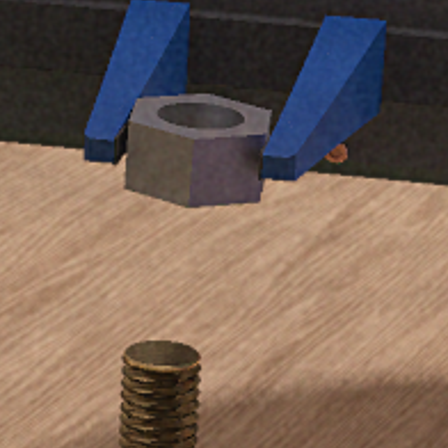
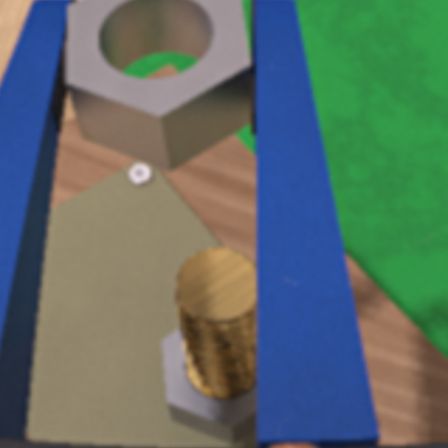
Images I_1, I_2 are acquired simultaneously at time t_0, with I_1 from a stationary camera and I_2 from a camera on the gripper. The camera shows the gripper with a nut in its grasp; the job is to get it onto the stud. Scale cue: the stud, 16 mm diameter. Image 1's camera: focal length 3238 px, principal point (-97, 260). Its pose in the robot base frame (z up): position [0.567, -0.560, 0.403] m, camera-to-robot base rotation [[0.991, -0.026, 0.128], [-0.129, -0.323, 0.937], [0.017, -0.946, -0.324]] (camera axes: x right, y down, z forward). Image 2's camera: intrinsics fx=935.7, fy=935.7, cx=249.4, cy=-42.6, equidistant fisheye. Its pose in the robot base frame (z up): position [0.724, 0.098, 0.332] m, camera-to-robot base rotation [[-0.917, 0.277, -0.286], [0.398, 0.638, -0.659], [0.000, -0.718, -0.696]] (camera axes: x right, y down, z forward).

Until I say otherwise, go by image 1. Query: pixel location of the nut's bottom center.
(195, 184)

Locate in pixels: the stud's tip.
(162, 353)

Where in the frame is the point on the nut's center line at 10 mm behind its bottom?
(199, 134)

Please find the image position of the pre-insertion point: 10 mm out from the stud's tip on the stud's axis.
(164, 305)

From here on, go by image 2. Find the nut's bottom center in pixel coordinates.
(165, 93)

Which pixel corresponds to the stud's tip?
(218, 283)

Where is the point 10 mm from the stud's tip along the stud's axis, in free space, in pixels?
(216, 258)

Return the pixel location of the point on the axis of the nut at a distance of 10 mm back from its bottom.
(158, 50)

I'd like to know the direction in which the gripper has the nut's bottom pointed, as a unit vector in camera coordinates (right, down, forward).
[0.04, 0.73, 0.69]

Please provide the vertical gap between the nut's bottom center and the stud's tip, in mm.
39.6

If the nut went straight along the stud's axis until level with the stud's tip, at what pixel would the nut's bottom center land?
(180, 222)

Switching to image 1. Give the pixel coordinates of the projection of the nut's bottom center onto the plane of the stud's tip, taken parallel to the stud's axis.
(185, 379)

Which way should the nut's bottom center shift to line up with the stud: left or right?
left

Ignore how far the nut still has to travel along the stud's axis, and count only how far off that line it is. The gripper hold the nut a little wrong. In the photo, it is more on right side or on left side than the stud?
Right side

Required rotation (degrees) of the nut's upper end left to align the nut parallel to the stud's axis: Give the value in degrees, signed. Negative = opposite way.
2

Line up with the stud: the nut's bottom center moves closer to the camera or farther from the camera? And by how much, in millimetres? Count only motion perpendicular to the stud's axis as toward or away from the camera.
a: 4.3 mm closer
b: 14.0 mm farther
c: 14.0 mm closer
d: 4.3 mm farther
b
